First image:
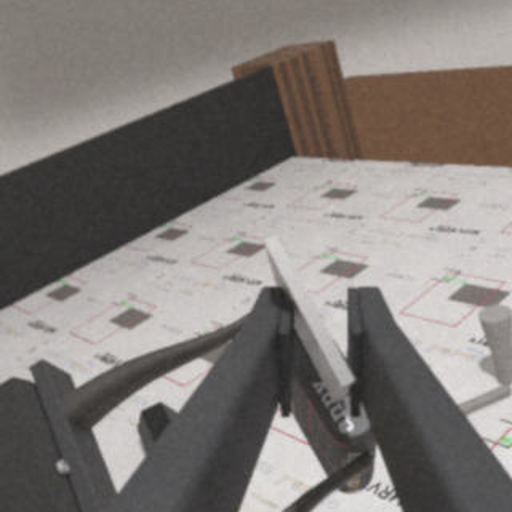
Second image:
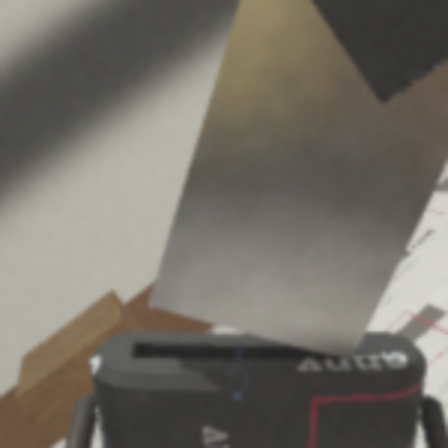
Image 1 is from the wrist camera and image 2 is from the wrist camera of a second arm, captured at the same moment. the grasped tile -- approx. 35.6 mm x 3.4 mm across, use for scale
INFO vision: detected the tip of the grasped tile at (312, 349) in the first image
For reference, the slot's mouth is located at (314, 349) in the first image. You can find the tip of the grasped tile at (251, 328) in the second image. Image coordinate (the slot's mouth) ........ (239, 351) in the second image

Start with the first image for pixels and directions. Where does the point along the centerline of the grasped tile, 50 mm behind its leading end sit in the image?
(310, 327)
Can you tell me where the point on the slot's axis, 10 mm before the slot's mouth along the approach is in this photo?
(312, 335)
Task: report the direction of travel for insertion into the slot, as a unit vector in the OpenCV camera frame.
[0.03, 0.57, 0.82]
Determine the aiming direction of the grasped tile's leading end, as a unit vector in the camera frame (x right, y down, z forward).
[0.00, 0.26, 0.97]
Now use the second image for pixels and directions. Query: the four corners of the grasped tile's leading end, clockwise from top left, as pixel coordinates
(151, 293), (349, 347), (350, 360), (147, 305)
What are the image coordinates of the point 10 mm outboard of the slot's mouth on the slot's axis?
(238, 302)
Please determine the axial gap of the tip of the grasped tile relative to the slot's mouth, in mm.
5.7 mm
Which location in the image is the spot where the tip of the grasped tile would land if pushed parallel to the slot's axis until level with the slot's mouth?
(251, 356)
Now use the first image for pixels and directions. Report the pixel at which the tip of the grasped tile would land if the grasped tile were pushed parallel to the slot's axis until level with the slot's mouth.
(312, 357)
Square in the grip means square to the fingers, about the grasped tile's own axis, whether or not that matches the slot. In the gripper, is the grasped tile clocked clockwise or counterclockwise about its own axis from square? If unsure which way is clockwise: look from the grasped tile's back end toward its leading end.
Counterclockwise
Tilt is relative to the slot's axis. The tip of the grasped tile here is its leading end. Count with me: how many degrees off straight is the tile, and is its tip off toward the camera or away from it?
19.4 degrees, away from the camera.
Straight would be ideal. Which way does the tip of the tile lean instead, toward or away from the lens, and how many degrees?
Away from the lens, 19.4°
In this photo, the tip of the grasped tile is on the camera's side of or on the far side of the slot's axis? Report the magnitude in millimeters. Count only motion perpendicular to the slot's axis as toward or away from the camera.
Camera's side, 2.7 mm
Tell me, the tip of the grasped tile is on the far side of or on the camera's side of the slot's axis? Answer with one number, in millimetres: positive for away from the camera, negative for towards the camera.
-2.7
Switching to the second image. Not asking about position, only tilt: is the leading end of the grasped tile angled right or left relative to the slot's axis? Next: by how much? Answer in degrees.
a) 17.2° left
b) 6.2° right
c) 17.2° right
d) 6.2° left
a
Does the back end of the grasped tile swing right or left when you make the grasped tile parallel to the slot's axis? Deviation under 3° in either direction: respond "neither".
Left
